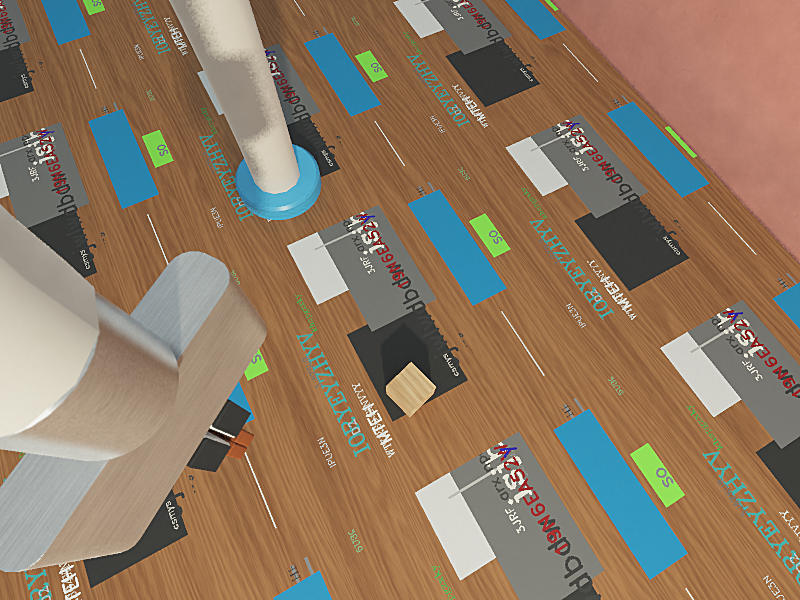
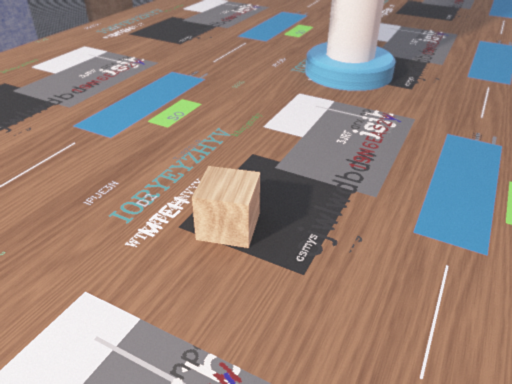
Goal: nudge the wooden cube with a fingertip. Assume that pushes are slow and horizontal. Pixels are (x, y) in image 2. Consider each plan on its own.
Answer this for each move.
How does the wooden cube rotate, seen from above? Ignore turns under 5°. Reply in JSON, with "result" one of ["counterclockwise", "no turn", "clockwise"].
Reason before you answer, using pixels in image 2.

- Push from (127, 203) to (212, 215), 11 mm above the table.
Center of mass: (228, 206)
Looking along the push, its line passes 5 mm right of the center of mass.
Pushing on the right turns it counterclockwise.
Answer: {"result": "counterclockwise"}

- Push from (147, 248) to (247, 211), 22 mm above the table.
Center of mass: (228, 206)
Looking along the push, its line passes 18 mm right of the center of mass.
Pushing on the right turns it counterclockwise.
Answer: {"result": "counterclockwise"}

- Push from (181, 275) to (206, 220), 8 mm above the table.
Center of mass: (228, 206)
Looking along the push, its line passes 12 mm left of the center of mass.
Pushing on the left turns it clockwise.
Answer: {"result": "clockwise"}

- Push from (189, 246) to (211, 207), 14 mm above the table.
Center of mass: (228, 206)
Looking along the push, its line passes 9 mm left of the center of mass.
Pushing on the left turns it clockwise.
Answer: {"result": "clockwise"}

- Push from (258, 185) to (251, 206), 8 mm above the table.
Center of mass: (228, 206)
Looking along the push, its line passes 11 mm left of the center of mass.
Pushing on the left turns it clockwise.
Answer: {"result": "clockwise"}
